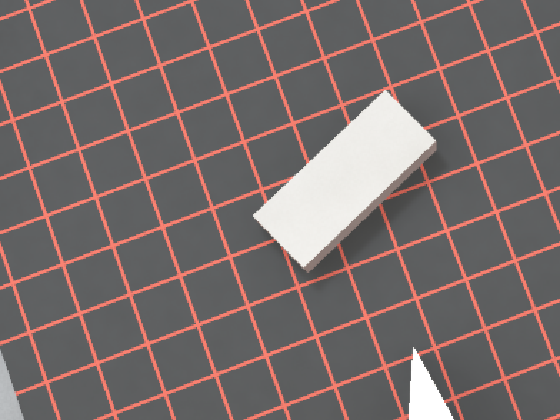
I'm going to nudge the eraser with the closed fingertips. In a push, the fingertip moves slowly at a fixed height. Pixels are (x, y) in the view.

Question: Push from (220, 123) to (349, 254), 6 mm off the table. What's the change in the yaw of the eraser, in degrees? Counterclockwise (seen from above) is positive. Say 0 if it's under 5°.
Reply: 54
